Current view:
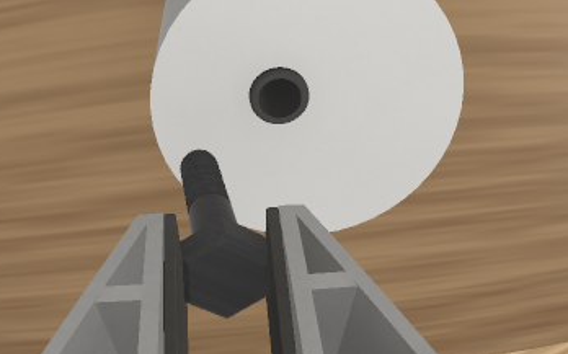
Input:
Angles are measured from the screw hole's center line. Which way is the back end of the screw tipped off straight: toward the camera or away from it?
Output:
The back end is tipped toward the camera.
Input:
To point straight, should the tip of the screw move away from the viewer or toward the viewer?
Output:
toward
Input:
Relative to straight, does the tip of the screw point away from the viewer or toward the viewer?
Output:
away
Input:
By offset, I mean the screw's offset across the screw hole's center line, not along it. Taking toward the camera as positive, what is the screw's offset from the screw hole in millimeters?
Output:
-7.1 mm
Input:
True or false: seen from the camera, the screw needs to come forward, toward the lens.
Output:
True
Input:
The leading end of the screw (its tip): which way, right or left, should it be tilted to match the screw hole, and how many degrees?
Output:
Right, 6°
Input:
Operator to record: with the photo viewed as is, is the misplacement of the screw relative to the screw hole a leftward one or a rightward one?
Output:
Leftward
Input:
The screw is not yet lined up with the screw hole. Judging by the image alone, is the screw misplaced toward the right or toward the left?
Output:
Toward the left
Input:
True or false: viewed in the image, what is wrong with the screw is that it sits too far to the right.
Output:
False
